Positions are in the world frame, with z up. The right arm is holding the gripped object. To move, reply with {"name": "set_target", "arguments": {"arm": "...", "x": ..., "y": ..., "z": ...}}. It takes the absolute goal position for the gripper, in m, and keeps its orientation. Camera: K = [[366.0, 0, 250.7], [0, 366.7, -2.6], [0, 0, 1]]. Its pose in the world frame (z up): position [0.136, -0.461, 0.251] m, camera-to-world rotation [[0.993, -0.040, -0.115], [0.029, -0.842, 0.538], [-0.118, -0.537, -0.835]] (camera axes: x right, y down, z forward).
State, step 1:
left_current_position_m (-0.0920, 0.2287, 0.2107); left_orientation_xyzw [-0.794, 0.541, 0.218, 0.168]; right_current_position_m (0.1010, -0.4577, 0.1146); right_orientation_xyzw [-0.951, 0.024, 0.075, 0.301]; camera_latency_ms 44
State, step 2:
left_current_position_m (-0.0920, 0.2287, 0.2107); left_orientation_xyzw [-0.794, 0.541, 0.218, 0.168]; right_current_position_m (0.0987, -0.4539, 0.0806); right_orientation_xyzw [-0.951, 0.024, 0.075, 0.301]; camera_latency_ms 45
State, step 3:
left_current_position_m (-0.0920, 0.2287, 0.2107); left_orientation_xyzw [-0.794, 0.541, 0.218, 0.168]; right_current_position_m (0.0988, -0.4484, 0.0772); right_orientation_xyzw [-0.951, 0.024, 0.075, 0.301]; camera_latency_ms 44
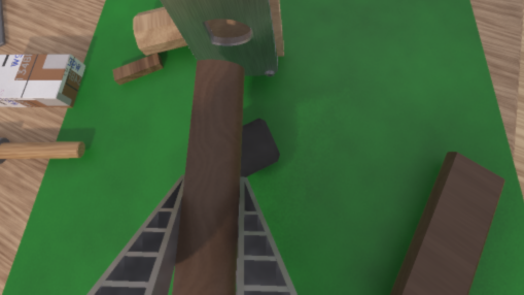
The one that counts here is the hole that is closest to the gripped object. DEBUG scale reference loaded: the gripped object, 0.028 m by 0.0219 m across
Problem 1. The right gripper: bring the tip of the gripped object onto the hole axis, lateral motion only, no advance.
{"name": "set_target", "arguments": {"arm": "right", "x": 0.1012, "y": -0.4484, "z": 0.0751}}
